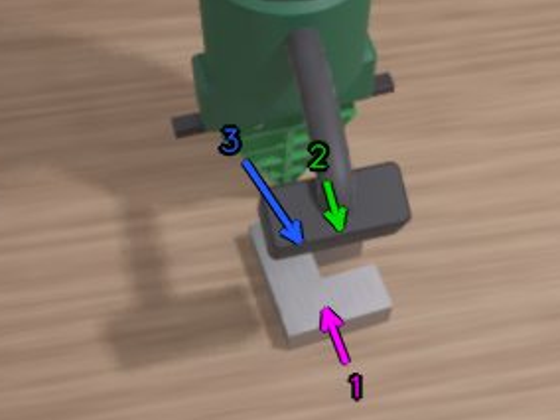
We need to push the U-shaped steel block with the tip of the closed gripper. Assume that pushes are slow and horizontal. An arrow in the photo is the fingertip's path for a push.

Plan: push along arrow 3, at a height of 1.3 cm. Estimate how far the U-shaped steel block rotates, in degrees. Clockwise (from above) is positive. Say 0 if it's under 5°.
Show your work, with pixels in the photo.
The push goes from [246, 162] to [298, 240].
In the photo, it goes mostly down.
The center of mass is at [315, 274].
The push's line passes through the center of mass.
Pushing down, through the center of mass, slides it with almost no turn.
Answer: 0
